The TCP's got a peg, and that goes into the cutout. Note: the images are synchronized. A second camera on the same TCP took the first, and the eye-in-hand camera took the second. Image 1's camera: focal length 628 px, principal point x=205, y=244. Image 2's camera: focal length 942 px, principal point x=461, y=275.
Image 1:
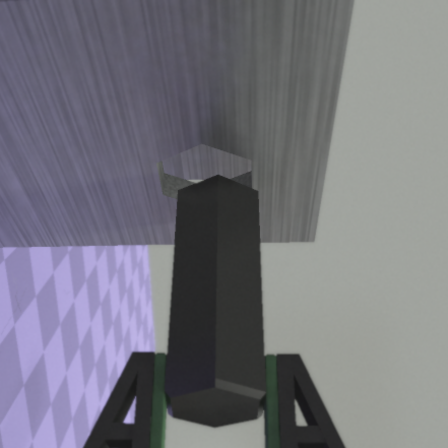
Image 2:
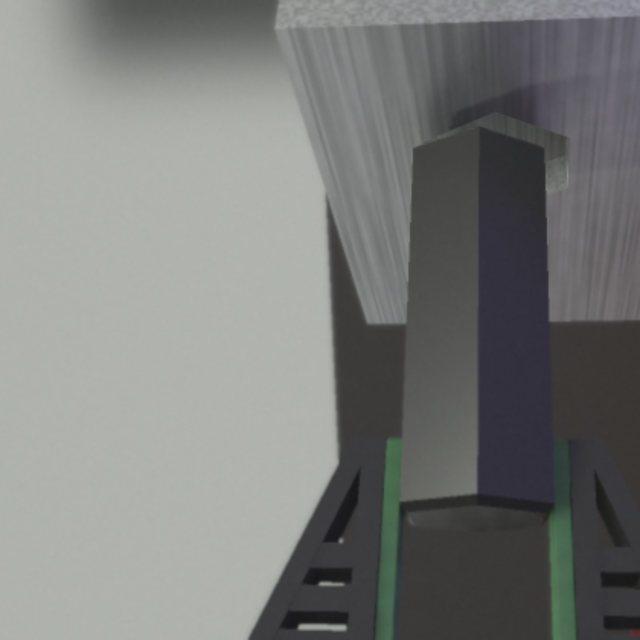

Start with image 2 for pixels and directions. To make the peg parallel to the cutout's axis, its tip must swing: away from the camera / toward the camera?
Away
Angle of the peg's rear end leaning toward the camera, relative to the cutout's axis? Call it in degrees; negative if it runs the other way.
-7
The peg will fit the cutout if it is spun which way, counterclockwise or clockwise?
counterclockwise
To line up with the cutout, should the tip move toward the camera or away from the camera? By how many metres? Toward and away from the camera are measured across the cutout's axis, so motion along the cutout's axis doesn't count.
Away, 0.004 m
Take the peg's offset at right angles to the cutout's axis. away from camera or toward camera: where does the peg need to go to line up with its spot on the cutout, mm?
away from camera, 4 mm
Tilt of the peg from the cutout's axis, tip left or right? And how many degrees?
0 deg
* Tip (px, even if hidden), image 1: x=217, y=202
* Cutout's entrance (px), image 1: x=205, y=178
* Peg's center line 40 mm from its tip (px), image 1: x=215, y=401
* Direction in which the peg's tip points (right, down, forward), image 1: [0.02, -0.79, 0.61]
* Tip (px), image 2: x=478, y=161
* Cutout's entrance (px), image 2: x=497, y=165
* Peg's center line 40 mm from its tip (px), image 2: x=476, y=507
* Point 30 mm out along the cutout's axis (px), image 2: x=498, y=391
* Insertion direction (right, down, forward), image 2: [0.02, -0.86, 0.52]
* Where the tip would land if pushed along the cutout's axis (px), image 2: x=478, y=144
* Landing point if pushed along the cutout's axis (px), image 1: x=218, y=191
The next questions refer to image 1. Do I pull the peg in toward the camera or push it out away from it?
Pull it in toward the camera, 4 mm.
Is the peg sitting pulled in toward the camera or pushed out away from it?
Pushed out away from the camera, 4 mm.
